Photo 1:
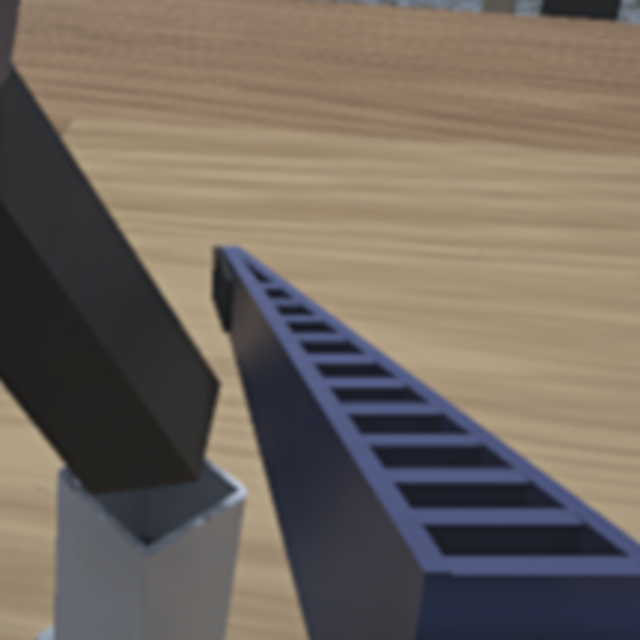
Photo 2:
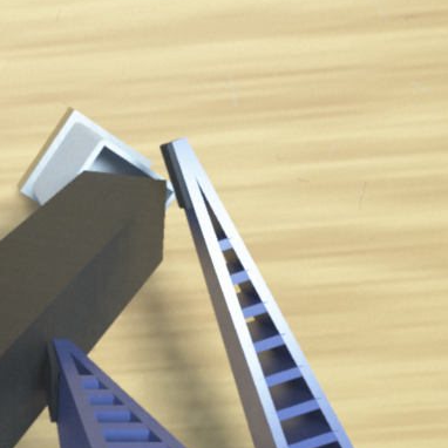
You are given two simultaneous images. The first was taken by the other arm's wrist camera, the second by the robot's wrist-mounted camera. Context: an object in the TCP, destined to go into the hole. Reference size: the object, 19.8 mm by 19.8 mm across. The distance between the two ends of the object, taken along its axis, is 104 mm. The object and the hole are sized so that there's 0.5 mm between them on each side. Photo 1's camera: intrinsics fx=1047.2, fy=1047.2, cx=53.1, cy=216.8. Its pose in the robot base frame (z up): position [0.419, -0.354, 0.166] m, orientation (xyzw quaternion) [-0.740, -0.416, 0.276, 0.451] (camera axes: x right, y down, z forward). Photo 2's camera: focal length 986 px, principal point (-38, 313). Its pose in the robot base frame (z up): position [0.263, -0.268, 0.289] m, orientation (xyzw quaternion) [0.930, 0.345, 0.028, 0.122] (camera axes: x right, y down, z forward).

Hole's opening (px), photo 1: (151, 480)
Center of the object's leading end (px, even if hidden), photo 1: (159, 443)
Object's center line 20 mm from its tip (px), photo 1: (98, 358)
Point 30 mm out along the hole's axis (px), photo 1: (164, 334)
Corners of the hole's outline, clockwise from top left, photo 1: (63, 471), (155, 421), (240, 489), (146, 548)
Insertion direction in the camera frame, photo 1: [-0.02, 0.87, 0.50]
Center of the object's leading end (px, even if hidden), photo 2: (125, 213)
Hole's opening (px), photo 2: (114, 204)
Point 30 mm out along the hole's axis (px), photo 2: (140, 230)
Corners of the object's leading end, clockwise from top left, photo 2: (90, 173), (163, 182), (159, 254), (88, 243)
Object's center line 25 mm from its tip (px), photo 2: (86, 253)
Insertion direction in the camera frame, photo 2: [-0.04, -0.29, 0.96]
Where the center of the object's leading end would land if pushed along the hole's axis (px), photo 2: (117, 206)
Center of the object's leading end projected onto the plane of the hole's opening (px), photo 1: (155, 484)
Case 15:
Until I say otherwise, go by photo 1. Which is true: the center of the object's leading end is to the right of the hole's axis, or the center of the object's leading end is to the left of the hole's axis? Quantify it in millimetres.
0.8 mm right
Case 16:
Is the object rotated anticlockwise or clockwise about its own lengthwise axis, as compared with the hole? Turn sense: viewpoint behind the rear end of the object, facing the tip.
Anticlockwise
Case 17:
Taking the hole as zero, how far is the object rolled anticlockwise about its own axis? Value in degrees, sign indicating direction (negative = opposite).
33
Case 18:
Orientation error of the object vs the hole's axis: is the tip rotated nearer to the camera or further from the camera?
Further
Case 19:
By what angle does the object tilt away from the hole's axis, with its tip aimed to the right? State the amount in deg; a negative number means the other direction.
31
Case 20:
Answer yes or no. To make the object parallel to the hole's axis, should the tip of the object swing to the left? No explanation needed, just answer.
Yes
